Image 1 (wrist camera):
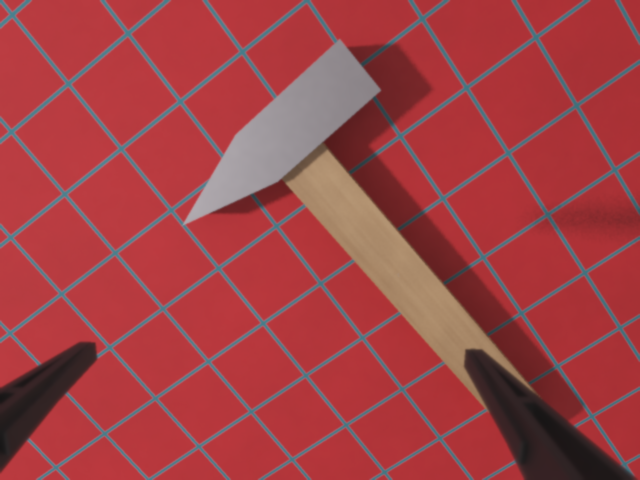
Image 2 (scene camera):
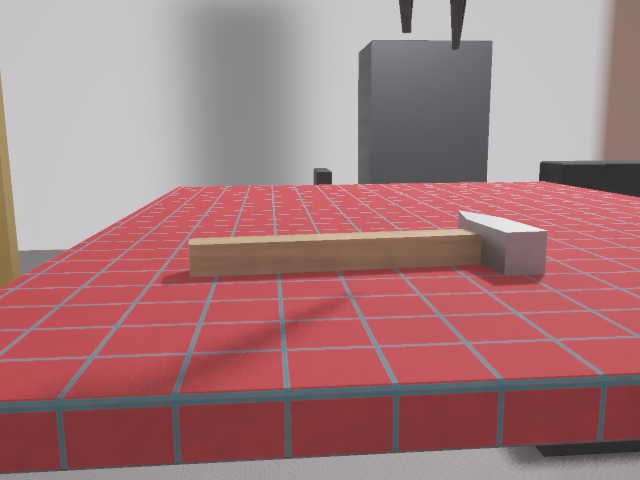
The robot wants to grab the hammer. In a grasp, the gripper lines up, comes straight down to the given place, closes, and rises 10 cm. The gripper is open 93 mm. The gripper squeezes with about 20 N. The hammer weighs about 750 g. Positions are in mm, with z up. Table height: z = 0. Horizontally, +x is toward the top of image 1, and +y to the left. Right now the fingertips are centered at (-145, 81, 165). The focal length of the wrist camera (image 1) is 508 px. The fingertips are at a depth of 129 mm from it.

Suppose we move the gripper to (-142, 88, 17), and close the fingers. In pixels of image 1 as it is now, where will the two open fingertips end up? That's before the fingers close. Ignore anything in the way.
(203, 220) and (377, 223)

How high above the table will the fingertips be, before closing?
17 mm

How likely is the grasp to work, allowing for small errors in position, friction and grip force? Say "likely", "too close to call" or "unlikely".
unlikely
